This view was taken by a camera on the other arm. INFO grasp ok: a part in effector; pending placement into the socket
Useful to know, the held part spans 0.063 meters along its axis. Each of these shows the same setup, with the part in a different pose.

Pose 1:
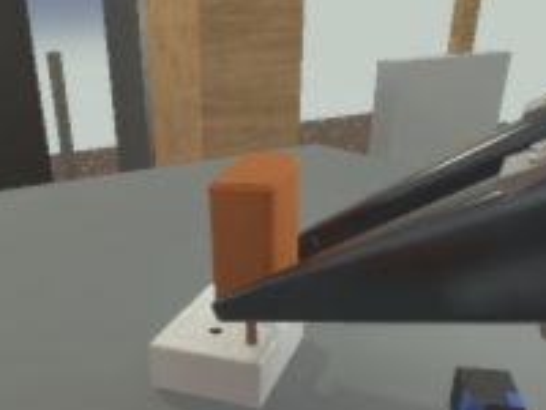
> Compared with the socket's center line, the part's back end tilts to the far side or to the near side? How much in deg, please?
near side, 2 degrees
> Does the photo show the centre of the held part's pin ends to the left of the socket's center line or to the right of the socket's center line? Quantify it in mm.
right, 13.5 mm
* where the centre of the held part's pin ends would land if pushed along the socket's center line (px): [258, 333]

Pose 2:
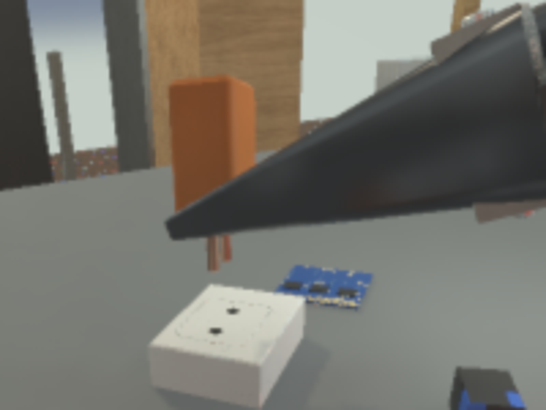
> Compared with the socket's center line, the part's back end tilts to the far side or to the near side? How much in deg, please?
far side, 11 degrees
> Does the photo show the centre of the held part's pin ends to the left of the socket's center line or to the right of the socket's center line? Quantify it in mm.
left, 1.3 mm
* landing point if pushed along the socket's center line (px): [221, 328]
